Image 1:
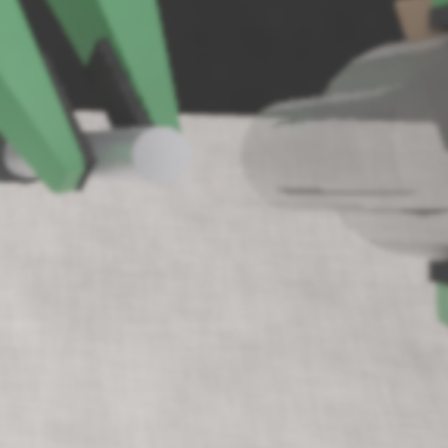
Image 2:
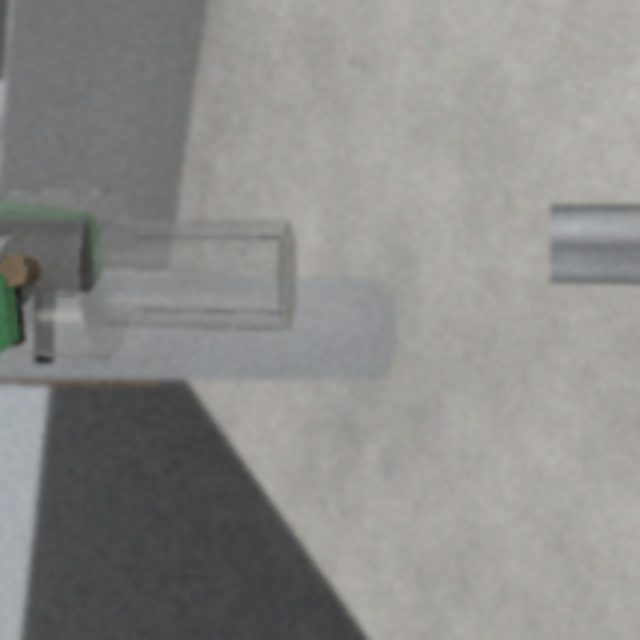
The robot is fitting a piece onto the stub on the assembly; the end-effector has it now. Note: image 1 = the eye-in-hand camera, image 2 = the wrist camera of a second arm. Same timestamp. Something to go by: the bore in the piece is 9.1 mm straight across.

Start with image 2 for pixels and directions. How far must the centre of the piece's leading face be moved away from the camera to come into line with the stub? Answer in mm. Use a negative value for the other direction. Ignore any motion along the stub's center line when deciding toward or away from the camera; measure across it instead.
-0.9

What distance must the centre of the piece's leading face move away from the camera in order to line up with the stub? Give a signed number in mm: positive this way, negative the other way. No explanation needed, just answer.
-0.9

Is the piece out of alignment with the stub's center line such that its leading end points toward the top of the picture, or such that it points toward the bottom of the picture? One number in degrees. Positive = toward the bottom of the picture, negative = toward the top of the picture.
-0.5

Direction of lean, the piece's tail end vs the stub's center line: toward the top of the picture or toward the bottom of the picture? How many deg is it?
down, 0.5 degrees

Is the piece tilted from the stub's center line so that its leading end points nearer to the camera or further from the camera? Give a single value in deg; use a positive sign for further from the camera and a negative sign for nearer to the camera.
2.1

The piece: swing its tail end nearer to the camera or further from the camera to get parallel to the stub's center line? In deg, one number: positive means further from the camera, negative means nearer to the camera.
2.1

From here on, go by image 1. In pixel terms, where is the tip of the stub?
(162, 156)

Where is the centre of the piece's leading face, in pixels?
(295, 157)

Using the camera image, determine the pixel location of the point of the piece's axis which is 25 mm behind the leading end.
(440, 148)

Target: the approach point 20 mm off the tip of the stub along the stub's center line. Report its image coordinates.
(233, 156)

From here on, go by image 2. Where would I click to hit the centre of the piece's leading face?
(289, 275)

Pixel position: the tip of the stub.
(550, 244)

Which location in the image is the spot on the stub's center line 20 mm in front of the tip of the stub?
(348, 243)

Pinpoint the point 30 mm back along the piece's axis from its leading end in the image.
(50, 273)

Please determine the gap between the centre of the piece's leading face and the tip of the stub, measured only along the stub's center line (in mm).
26.7 mm

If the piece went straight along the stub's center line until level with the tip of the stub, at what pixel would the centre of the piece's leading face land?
(550, 279)

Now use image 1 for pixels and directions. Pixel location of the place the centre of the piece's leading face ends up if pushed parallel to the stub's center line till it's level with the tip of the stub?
(189, 156)
